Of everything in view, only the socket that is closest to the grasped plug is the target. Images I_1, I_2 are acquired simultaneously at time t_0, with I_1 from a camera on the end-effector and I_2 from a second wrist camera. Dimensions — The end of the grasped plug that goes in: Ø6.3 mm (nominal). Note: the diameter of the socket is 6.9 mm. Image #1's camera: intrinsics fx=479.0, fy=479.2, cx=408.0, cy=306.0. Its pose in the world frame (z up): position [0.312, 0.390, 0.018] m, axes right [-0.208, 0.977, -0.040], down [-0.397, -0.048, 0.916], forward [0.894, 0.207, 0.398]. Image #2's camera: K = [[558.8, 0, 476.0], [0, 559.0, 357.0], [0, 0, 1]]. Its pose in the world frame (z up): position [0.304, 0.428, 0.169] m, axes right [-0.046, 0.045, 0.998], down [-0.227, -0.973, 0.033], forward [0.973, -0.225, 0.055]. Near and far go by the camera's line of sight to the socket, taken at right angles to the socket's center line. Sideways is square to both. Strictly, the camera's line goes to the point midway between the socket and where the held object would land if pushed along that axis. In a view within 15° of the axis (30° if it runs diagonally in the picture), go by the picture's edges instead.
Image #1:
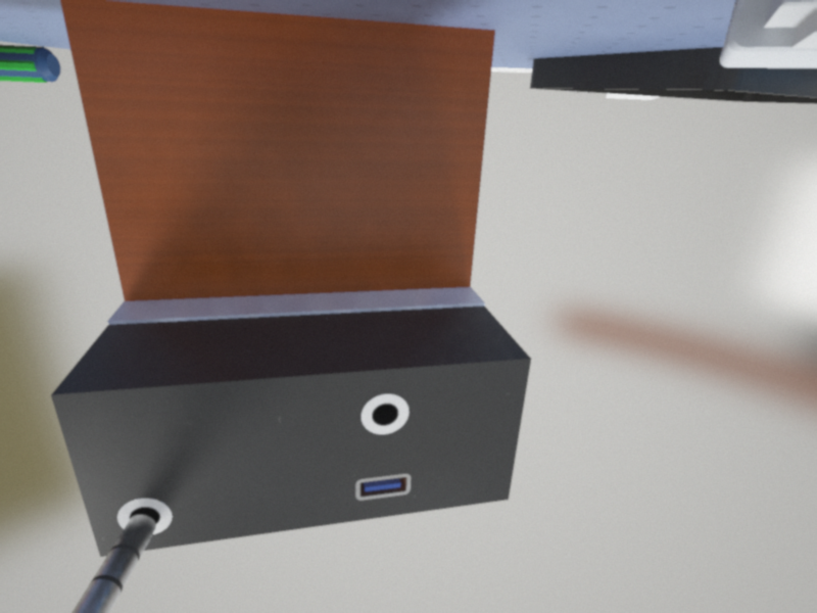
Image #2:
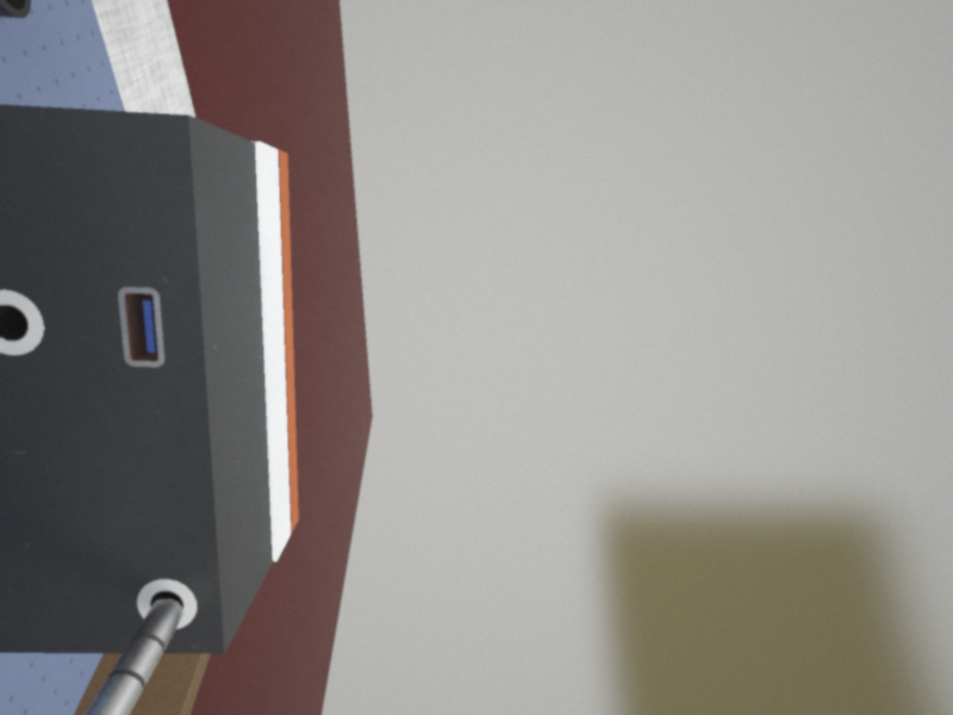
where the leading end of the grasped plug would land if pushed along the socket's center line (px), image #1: (145, 519)
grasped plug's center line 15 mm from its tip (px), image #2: (131, 673)
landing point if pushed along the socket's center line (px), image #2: (171, 605)
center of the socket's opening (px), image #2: (167, 604)
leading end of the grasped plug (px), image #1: (144, 521)
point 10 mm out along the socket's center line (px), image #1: (132, 552)

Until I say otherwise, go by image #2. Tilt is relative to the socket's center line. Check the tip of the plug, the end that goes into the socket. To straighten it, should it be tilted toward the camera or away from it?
Away from it

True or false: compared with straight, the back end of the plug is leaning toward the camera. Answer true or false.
false
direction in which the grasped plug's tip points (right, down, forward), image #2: [-0.03, -0.40, 0.92]
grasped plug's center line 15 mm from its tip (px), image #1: (110, 578)
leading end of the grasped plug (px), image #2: (170, 607)
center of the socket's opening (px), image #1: (145, 517)
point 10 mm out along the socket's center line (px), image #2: (141, 639)
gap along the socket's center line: 0.5 mm

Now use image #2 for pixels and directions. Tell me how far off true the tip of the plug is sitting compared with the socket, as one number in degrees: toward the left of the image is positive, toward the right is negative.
5.6°
